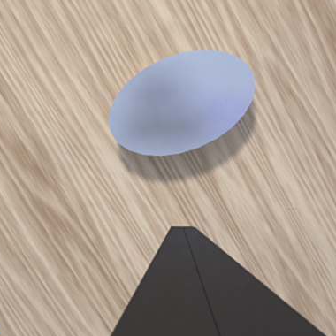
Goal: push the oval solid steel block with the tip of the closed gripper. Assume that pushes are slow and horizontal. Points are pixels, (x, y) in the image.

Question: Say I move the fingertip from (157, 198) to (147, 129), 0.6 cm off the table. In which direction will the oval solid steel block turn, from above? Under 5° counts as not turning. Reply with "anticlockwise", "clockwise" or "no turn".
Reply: clockwise
